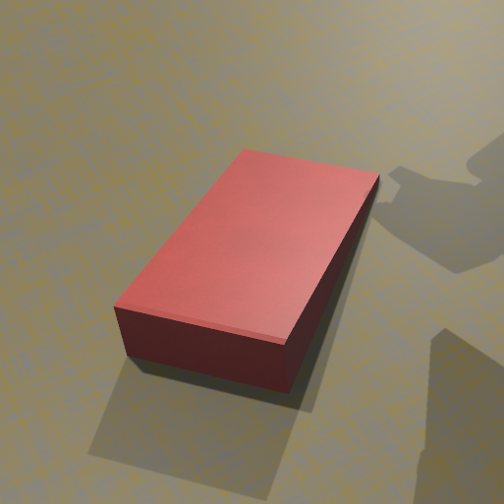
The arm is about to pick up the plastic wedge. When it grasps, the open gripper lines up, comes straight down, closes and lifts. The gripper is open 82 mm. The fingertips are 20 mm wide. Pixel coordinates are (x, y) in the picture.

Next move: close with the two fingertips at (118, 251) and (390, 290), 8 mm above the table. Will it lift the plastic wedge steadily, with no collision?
Yes.
